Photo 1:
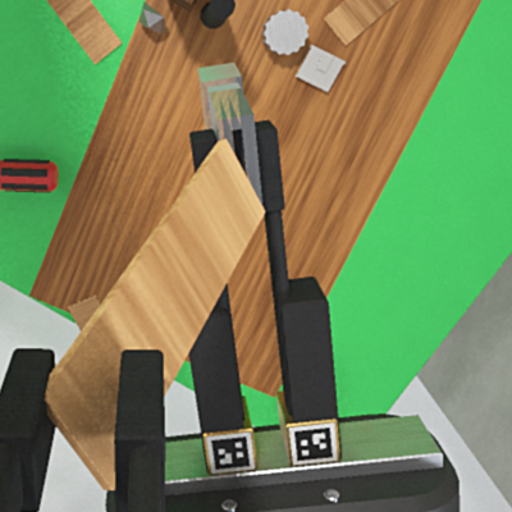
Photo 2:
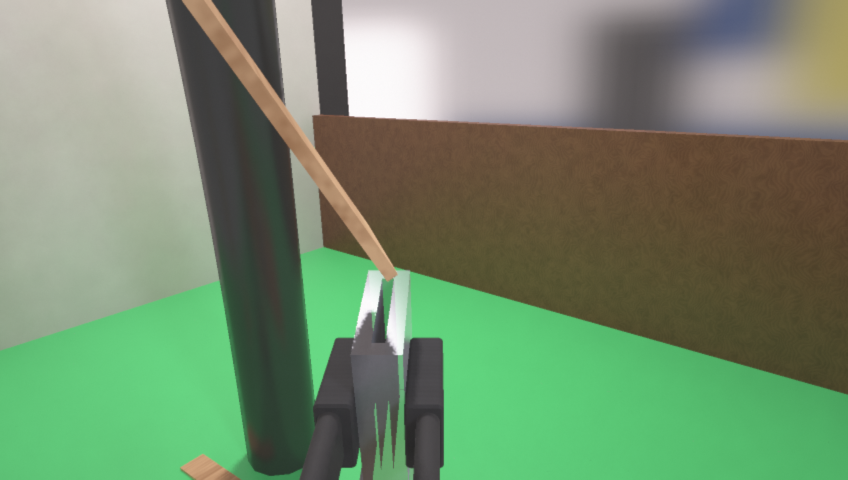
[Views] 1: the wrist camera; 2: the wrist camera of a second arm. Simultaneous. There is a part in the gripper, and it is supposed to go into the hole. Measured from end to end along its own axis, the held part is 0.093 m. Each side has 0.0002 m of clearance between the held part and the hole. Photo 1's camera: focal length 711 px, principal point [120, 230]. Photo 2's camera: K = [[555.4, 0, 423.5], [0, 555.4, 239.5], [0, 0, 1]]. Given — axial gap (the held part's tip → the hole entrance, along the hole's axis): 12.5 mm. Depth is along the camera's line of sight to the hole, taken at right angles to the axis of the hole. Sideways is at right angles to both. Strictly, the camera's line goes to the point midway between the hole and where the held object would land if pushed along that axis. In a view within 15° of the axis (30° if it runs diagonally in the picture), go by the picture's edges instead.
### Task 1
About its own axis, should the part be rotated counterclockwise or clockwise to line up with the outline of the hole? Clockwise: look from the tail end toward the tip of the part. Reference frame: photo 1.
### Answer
clockwise

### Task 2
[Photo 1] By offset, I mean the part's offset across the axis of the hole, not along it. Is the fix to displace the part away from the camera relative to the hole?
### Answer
Yes

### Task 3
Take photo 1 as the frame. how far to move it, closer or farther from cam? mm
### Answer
farther, 2.8 mm

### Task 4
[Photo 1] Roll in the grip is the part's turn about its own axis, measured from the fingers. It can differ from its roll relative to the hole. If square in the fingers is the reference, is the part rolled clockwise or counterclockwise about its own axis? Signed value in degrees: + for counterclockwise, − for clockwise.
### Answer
32.1

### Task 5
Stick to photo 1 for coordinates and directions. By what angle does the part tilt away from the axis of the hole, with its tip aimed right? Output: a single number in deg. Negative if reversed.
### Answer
27.3

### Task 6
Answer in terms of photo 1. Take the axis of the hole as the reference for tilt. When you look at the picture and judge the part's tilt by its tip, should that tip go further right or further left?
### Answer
The tip should go further left.

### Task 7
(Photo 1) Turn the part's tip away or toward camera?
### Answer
away

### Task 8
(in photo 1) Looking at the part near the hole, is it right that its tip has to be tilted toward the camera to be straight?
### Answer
No
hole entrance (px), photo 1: [241, 169]
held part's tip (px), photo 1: [242, 176]
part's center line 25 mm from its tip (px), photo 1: [209, 229]
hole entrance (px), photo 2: [383, 308]
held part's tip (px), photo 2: [377, 251]
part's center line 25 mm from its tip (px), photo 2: [310, 157]
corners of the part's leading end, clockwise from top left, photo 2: [359, 231], [368, 225], [398, 275], [387, 282]
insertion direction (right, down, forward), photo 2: [0.02, 0.88, 0.47]
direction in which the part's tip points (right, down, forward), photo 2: [0.46, 0.71, 0.53]
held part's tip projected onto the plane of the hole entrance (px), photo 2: [380, 300]
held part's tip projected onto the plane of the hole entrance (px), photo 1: [237, 161]
